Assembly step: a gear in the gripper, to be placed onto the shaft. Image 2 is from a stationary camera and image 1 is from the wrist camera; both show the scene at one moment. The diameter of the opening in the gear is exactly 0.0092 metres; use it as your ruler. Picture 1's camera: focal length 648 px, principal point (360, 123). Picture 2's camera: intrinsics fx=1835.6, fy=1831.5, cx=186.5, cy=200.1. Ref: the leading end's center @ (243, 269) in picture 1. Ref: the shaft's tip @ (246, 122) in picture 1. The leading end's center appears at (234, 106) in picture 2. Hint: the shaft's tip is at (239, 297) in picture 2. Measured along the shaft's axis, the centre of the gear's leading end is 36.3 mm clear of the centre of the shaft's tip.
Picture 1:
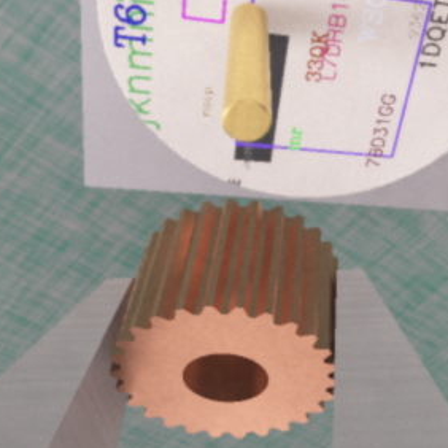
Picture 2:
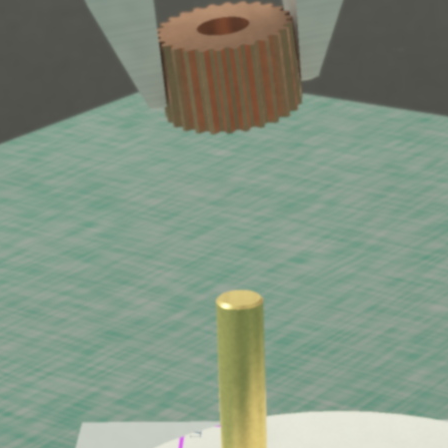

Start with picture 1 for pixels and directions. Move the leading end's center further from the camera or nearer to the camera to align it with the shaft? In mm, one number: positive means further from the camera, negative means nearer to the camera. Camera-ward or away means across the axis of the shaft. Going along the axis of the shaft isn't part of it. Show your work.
Picture 1: leading end at (243, 269), shaft at (246, 122)
Picture 2: leading end at (234, 106), shaft at (239, 297)
Let g be the gap along the axis, d the offset away from picture 1's camera, and s the offset to the right in picture 1
s ≈ 0.0 mm
In picture 1 it looks 18.6 mm out along the axis: 0.51 g + 0.86 d = 18.6
In picture 2 it looks 33.7 mm out along the axis: 0.93 g - 0.37 d + 0.01 s = 33.7
Solving: g = 36.3 mm, d = 0.1 mm
So: -0.1
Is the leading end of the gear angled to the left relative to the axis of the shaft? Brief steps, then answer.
Leading end at (243, 269)
10 mm back along its center line: (232, 337)
If it were straight, that would be at (241, 332)
The difference has a component of 9.2 px to the left
At about 8.99 px/mm, that's 9.2 / 8.99 = 1.0 mm
Its rear end leans asin(1.0 / 10) = 6° that way, so its leading end points to the right
So: no
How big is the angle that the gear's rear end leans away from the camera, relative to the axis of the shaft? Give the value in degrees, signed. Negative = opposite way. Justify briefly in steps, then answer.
If it were straight, the gear would be seen about 43° from end-on
It's seen about 49° from end-on
Its rear end leans 49 - 43 = 6° further from the camera, so its leading end points nearer to the camera
So: 6
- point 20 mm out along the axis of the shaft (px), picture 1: (244, 191)
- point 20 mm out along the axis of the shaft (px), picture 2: (236, 194)
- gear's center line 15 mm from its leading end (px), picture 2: (223, 26)
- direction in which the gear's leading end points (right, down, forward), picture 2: [0.14, 0.90, 0.42]
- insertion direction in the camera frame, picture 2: [0.04, 0.95, 0.32]
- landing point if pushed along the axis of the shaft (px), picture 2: (239, 298)
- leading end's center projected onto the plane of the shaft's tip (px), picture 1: (246, 122)
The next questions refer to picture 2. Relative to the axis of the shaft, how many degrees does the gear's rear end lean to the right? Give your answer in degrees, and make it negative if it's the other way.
-6
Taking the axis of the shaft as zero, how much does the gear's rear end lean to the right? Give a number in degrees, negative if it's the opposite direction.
-6
